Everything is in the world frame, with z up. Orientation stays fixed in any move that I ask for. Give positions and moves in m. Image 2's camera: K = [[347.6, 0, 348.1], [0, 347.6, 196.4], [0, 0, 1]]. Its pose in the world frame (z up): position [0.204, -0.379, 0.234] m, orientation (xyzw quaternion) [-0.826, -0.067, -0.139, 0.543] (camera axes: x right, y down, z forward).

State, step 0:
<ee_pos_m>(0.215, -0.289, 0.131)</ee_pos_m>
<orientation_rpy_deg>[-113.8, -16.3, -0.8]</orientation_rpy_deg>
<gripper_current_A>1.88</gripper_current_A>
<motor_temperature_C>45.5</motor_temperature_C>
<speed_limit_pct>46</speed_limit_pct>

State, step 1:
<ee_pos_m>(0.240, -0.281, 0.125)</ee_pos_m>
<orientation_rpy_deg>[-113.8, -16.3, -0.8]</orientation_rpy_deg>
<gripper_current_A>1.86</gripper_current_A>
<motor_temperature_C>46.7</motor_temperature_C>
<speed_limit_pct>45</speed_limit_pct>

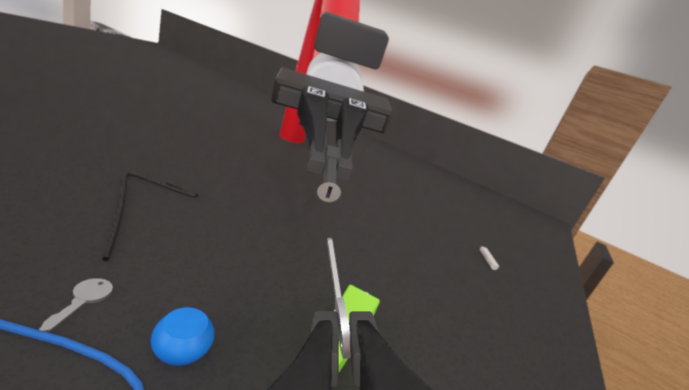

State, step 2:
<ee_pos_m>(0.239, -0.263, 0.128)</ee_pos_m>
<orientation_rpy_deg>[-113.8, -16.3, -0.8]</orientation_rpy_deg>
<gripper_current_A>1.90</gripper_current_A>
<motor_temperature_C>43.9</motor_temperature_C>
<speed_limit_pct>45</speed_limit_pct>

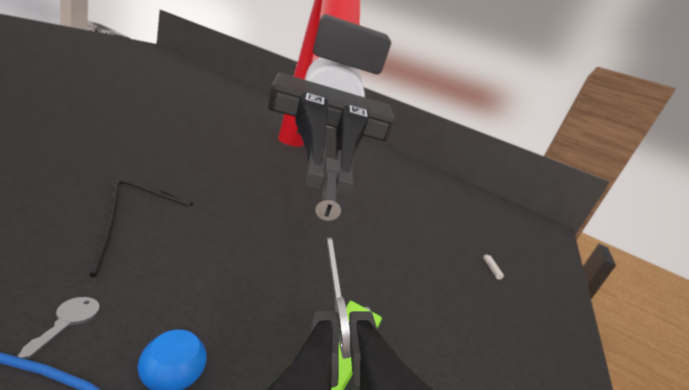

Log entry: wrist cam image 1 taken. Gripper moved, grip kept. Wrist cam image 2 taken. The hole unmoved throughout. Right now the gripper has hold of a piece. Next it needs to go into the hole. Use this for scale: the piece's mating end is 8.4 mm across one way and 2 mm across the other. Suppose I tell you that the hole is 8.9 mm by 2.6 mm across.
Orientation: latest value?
[-113.8, -16.3, -0.8]
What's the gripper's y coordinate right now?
-0.263
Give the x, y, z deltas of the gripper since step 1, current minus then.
(-0.001, 0.018, 0.003)
